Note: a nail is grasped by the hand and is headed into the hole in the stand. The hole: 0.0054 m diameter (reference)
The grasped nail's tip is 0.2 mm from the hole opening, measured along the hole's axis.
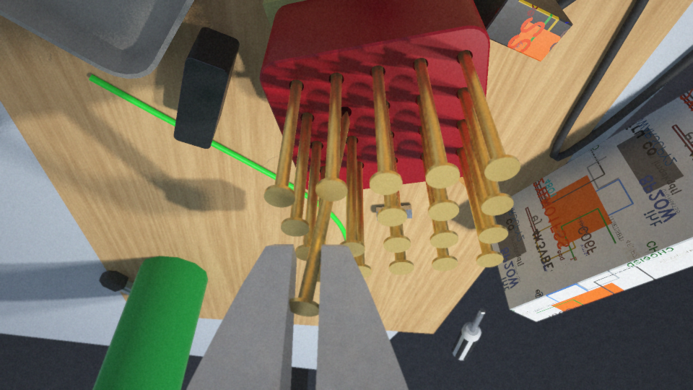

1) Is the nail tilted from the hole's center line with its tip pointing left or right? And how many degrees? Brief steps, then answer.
Tip at (346, 111)
50 mm back along its center line: (323, 215)
If it were straight, that would be at (345, 216)
The difference has a component of 21.7 px left
At about 3.34 px/mm, that's 21.7 / 3.34 = 6.5 mm
Its rear end leans asin(6.5 / 50) = 7° that way, so its tip points right
Answer: 7° right
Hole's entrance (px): (344, 112)
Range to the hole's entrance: 15.7 cm
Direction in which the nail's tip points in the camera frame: [0.14, -0.76, 0.64]
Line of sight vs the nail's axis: 39°
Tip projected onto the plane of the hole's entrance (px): (346, 111)
